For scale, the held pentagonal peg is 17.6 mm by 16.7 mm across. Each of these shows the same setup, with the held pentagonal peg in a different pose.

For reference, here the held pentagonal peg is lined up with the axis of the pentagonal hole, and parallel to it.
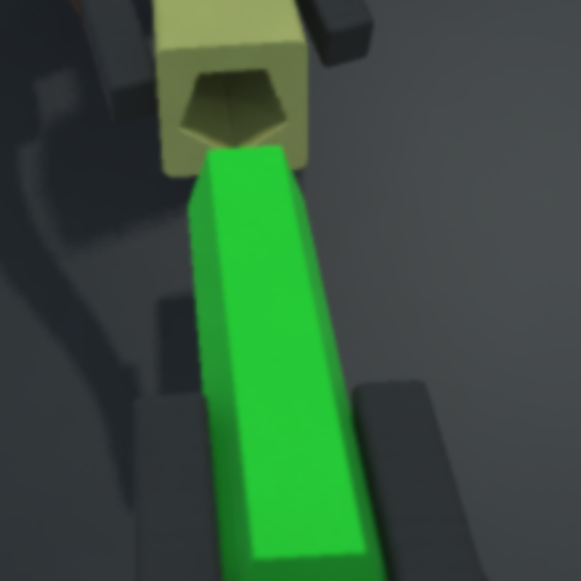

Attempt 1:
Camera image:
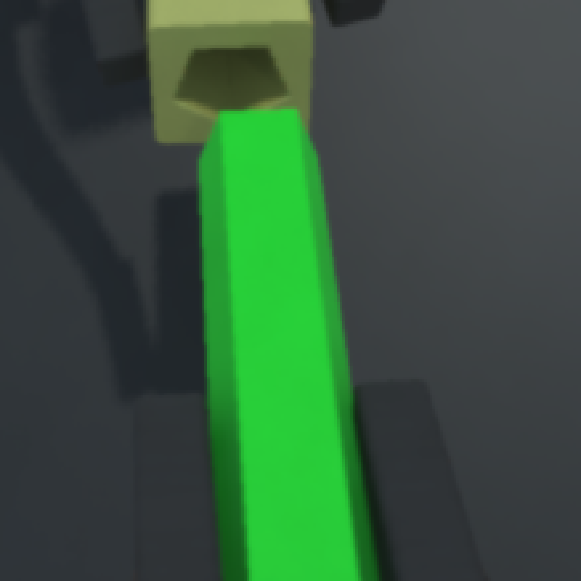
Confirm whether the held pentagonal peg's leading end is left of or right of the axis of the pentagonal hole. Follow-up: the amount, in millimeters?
3.3 mm right

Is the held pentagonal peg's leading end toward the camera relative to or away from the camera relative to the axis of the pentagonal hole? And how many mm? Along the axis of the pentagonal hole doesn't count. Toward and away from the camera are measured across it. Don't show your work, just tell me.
0.9 mm away

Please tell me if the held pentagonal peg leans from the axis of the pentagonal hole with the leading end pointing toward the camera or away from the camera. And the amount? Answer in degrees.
0°

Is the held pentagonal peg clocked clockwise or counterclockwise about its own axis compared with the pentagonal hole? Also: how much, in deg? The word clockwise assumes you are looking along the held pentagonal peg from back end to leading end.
0°

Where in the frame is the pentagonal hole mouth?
[231, 85]

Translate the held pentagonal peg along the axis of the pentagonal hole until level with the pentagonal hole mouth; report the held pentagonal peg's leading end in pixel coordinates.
[252, 87]

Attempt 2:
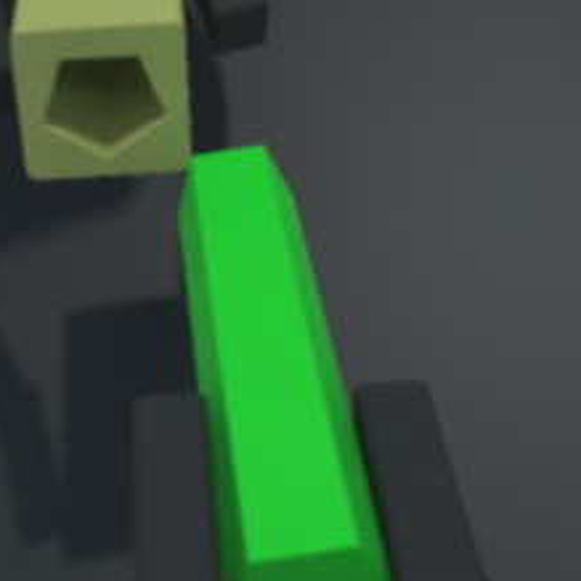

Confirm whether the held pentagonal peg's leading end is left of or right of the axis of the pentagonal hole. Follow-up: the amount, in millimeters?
18.4 mm right

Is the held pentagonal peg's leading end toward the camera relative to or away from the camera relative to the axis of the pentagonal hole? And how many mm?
16.9 mm away

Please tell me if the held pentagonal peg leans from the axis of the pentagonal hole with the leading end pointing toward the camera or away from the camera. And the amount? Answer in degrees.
1° away

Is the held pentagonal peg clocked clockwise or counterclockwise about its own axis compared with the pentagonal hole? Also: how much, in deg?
6° counterclockwise

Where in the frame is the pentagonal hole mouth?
[103, 103]

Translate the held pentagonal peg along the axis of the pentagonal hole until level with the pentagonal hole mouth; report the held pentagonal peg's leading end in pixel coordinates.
[233, 189]

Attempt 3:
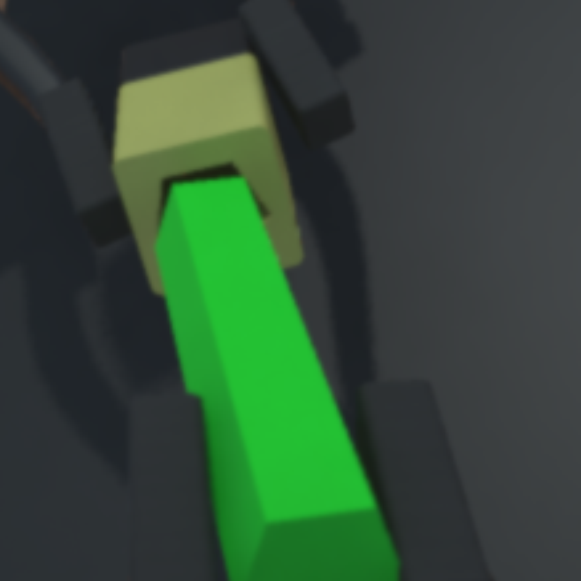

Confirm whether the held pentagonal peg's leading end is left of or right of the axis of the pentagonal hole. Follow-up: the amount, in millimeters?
0.0 mm

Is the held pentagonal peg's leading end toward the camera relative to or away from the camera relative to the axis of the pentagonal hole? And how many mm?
0.0 mm

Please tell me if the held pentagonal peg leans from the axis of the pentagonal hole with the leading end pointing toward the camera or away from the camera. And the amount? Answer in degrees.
1° away

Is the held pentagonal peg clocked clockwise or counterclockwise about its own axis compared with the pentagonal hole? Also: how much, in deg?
12° clockwise

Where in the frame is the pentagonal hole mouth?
[209, 213]

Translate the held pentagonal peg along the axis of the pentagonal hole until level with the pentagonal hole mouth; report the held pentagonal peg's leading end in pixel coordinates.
[209, 213]

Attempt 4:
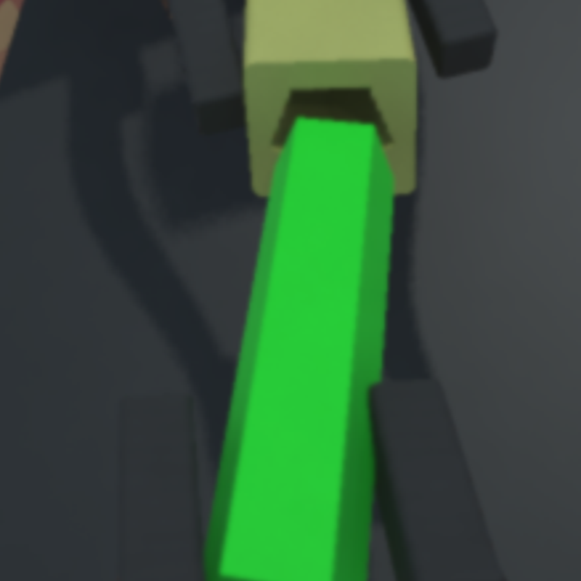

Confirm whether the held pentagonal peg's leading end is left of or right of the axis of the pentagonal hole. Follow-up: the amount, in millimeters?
0.2 mm right

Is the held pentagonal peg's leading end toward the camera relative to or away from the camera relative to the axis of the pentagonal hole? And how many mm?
2.2 mm away

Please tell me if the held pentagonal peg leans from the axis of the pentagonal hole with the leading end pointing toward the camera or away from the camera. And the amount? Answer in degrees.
4° toward

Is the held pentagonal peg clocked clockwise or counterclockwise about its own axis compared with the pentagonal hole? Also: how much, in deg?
3° clockwise

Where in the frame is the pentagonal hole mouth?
[331, 130]

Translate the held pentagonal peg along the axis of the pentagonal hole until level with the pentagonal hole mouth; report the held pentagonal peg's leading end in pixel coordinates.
[333, 142]

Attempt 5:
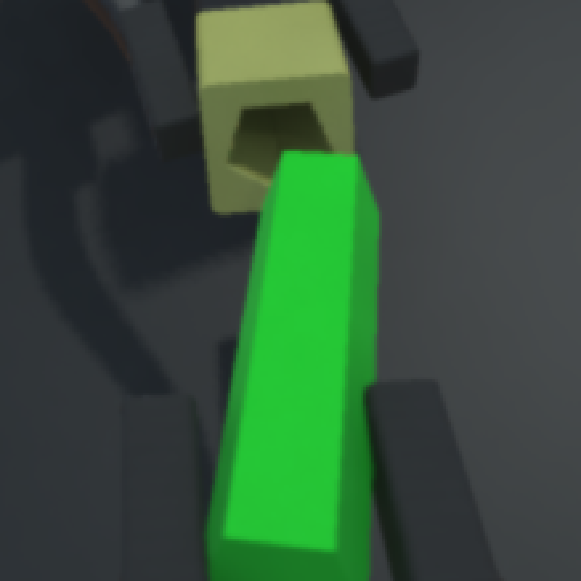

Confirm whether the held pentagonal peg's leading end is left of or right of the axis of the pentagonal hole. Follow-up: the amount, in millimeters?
5.0 mm right

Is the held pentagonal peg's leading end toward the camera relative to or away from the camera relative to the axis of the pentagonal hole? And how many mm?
2.4 mm toward

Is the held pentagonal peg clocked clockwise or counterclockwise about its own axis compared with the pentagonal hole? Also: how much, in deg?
3° clockwise

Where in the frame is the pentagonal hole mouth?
[279, 145]

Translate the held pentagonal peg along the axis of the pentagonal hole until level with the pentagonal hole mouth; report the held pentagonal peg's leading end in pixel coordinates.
[307, 128]

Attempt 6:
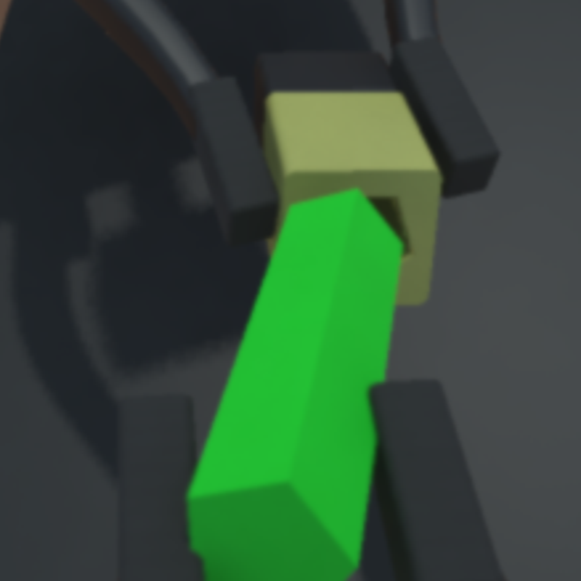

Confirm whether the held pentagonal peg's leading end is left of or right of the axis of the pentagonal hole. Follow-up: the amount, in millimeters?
2.6 mm left

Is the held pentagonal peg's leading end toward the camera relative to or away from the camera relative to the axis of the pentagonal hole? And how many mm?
6.2 mm toward

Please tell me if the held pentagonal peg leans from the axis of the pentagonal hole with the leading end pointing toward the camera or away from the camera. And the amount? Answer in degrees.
12° away

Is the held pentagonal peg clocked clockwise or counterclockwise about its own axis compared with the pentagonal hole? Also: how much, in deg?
23° counterclockwise

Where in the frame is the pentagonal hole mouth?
[358, 239]

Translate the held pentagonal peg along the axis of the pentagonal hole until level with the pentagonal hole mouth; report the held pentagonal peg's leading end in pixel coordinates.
[332, 213]

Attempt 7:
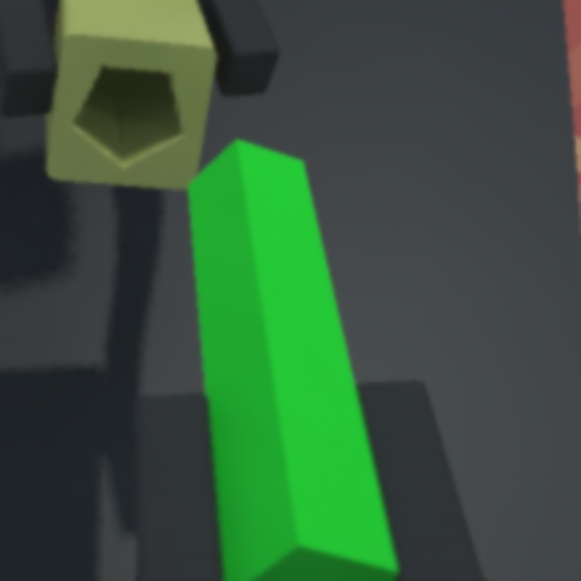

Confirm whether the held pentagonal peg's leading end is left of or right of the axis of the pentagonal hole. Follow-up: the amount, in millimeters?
15.1 mm right

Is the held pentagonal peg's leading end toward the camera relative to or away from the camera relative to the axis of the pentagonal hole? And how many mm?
9.2 mm away

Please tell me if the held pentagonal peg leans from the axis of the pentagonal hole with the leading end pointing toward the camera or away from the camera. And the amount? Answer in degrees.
8° toward

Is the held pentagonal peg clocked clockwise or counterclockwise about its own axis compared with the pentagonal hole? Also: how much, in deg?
14° clockwise

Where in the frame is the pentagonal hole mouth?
[130, 114]

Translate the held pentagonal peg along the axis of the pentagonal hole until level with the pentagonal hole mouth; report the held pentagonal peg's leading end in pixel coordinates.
[233, 140]
